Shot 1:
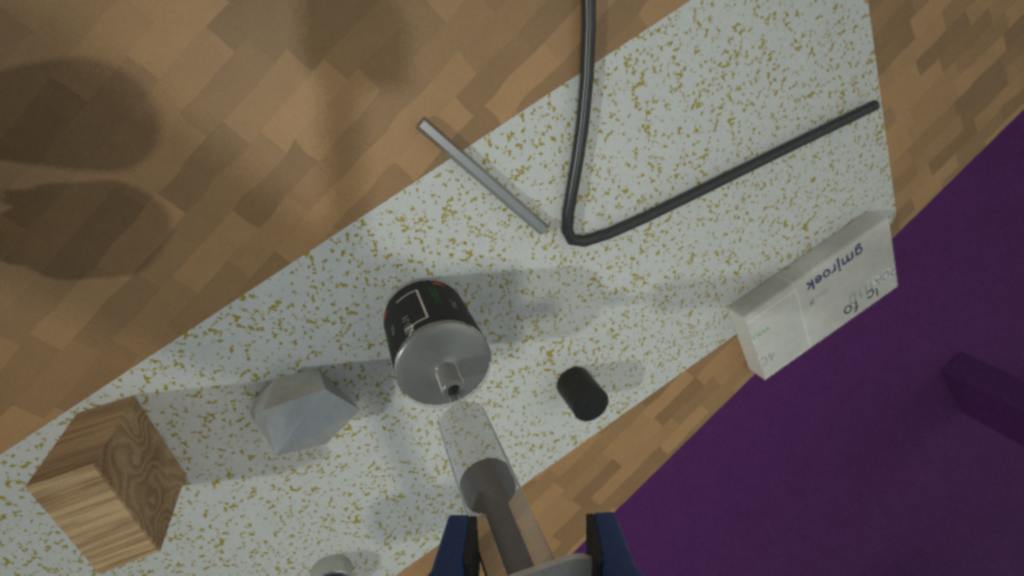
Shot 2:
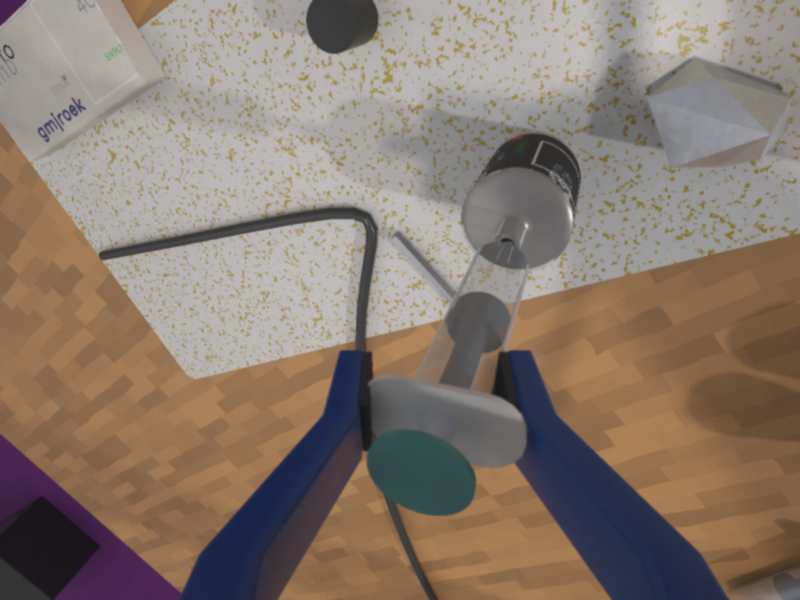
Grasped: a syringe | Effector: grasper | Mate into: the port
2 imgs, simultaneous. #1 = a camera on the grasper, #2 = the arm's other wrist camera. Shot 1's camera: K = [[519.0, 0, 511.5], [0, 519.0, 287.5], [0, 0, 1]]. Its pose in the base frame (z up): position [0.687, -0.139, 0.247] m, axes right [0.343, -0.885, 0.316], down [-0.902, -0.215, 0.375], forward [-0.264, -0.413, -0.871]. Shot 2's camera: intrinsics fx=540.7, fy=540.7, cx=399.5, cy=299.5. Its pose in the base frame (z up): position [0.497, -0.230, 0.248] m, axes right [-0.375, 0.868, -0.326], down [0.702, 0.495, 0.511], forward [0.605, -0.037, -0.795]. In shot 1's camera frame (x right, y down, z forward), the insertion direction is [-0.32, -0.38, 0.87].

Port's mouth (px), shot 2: (506, 245)
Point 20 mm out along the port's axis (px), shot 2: (496, 271)
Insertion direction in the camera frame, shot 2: [0.33, -0.51, 0.80]
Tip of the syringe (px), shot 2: (508, 245)
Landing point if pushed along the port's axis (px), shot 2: (509, 242)
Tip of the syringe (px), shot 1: (453, 397)
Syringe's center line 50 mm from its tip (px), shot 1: (488, 486)
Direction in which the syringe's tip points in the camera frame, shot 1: [-0.32, -0.38, 0.87]
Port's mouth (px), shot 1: (454, 391)
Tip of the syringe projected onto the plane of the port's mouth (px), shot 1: (452, 394)

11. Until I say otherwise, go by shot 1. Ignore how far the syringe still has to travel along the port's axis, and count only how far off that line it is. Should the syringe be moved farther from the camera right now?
No

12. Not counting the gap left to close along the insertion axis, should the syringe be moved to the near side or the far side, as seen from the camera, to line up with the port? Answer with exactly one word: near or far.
near
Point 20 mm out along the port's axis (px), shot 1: (466, 420)
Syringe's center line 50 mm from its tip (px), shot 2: (478, 323)

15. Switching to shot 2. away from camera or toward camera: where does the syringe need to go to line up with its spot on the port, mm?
away from camera, 1.5 mm

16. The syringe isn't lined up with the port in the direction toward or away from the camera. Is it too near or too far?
Too near
